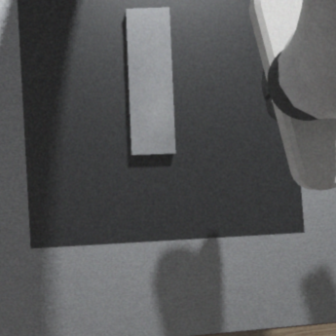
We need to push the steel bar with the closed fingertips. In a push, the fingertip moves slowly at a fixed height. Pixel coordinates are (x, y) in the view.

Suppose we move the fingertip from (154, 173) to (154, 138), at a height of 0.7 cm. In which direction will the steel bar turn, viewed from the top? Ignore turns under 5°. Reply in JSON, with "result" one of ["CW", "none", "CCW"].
{"result": "none"}
